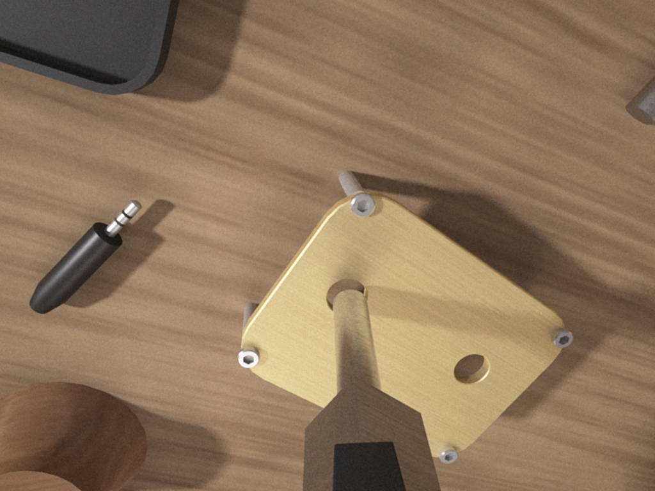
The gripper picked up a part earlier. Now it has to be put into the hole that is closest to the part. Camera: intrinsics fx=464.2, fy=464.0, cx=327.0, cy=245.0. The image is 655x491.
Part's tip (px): (350, 304)
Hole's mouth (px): (347, 297)
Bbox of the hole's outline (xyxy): [327, 279, 367, 314]
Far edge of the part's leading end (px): (354, 318)
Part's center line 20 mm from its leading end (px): (354, 348)
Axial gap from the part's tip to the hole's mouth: 4.6 mm
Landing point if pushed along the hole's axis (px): (347, 296)

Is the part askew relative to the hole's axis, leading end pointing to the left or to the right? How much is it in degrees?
Right, 6°

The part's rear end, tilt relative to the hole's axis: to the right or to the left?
Left

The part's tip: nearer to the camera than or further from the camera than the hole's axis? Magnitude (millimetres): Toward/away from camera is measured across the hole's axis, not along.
Nearer, 0.2 mm

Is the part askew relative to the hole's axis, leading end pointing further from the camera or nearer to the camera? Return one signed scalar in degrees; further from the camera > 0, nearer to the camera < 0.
0
